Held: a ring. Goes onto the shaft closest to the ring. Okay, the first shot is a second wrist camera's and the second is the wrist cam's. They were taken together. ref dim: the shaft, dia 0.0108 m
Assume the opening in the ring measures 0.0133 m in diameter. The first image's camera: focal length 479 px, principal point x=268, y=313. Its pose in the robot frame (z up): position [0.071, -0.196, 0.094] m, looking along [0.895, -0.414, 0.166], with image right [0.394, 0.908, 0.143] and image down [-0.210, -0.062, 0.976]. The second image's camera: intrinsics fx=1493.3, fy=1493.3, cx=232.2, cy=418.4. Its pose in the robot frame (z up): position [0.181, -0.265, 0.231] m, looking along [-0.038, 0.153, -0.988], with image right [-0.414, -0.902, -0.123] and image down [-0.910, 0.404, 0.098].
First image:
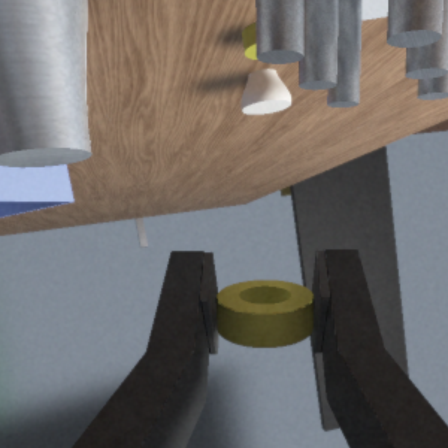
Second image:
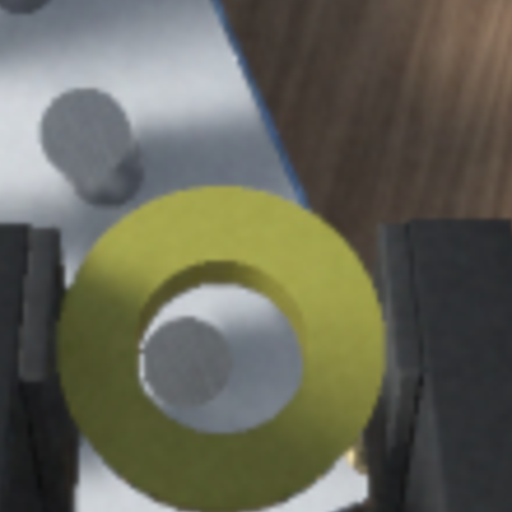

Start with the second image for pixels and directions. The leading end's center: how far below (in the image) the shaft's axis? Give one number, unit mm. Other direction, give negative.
0

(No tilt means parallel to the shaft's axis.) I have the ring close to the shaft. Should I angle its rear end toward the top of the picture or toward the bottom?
Bottom

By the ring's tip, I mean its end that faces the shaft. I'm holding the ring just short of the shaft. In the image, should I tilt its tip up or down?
Up
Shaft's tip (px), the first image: x=280, y=57
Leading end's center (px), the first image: x=265, y=294
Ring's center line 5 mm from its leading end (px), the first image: x=265, y=312
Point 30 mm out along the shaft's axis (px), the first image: x=280, y=192
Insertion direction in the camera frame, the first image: [-0.01, -0.97, -0.22]
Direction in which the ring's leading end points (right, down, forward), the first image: [0.00, -0.93, -0.38]
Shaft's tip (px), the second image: x=186, y=362
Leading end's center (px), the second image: x=220, y=364
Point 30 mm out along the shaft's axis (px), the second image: x=179, y=362
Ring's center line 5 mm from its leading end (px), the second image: x=221, y=354
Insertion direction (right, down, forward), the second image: [-0.01, -0.04, 1.00]
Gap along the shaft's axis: 55 mm
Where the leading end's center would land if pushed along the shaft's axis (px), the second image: x=221, y=363
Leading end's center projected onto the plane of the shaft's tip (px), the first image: x=262, y=57
